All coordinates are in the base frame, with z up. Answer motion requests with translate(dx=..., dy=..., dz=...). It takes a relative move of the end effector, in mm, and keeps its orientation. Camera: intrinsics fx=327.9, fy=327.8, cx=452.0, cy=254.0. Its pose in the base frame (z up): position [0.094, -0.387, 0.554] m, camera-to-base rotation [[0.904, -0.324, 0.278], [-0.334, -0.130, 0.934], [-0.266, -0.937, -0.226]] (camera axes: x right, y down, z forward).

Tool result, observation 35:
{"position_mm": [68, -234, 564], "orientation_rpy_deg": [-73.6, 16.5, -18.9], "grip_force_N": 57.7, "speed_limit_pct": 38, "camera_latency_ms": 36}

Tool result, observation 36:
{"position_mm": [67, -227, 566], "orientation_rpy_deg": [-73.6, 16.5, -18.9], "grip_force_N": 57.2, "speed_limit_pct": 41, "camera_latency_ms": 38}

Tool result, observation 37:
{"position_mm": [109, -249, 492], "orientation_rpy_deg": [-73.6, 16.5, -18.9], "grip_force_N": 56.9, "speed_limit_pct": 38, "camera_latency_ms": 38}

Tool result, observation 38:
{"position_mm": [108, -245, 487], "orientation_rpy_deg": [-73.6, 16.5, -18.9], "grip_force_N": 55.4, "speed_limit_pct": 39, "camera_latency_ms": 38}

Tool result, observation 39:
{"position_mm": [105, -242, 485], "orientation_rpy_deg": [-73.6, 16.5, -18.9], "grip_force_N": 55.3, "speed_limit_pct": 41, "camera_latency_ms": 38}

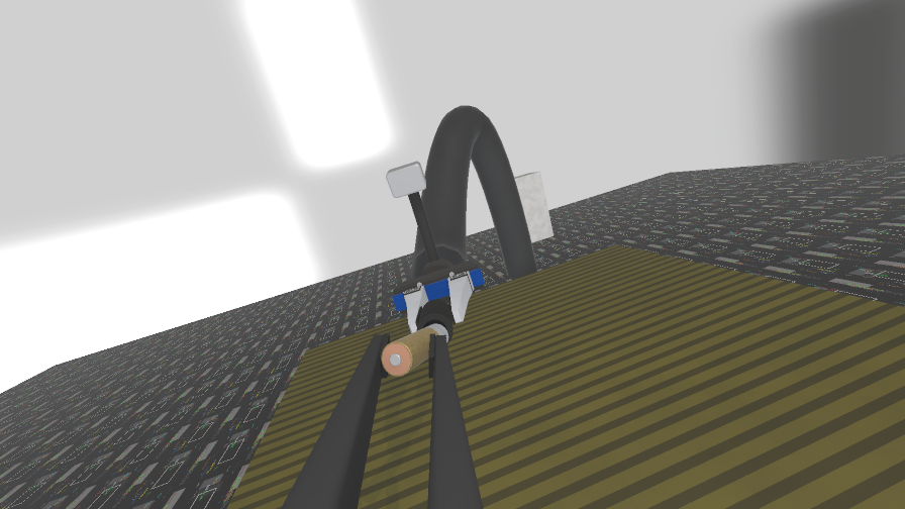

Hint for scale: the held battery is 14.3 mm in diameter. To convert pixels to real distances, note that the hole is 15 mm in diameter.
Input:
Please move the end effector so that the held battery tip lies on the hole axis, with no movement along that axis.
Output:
translate(dx=-2, dy=0, dz=-1)
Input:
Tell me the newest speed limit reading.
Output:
41%
